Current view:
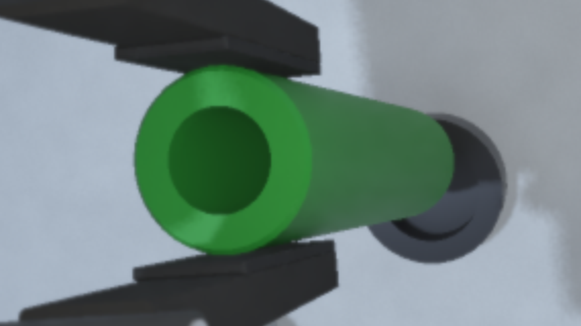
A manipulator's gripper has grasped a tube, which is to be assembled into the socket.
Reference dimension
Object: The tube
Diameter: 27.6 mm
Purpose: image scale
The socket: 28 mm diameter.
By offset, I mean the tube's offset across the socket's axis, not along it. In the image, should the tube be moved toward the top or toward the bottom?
Bottom
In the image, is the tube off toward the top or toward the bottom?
Top
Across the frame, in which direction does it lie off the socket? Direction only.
left
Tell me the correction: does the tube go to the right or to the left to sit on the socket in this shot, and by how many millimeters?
To the right, 3 millimeters
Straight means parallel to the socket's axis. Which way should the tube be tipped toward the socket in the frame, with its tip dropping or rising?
rising
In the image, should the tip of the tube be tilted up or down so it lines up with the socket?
up
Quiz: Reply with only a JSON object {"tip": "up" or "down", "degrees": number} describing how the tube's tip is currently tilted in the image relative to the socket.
{"tip": "down", "degrees": 8.9}
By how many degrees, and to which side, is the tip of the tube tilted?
3.1° to the right
